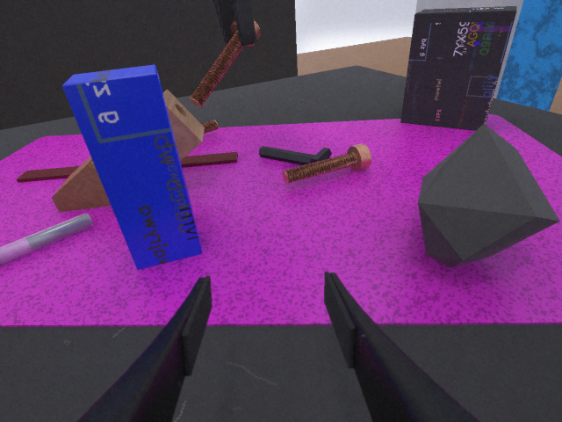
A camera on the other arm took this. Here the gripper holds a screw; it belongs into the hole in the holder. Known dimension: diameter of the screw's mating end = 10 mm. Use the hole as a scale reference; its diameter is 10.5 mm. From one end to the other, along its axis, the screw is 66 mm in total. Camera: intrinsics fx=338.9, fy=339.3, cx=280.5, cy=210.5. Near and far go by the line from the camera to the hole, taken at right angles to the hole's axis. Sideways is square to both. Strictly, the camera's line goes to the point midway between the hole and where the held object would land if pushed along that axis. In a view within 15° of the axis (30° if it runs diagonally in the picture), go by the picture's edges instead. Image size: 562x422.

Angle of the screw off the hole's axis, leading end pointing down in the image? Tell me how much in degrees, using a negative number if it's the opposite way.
12.4

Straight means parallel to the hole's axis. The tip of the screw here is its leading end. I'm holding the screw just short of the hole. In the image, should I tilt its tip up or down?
Up

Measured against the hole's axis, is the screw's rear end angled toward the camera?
no

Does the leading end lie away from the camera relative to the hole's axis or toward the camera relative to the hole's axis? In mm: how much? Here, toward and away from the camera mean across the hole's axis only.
Can't tell exactly from this view: somewhere between 7.0 mm toward and 4.0 mm away. I'd look again from closer, or from another side.
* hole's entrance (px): (181, 110)
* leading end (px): (195, 103)
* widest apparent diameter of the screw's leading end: 15 px
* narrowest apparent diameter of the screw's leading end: 3 px
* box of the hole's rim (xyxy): [175, 104, 187, 117]
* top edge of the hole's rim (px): (175, 104)
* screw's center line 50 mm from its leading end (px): (236, 43)
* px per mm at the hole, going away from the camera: 0.4
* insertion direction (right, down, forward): [-0.79, 0.57, 0.24]
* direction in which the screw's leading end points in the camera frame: [-0.54, 0.84, -0.08]
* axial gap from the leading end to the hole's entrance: 10.6 mm
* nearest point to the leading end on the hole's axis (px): (192, 100)
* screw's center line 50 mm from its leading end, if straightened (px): (253, 52)
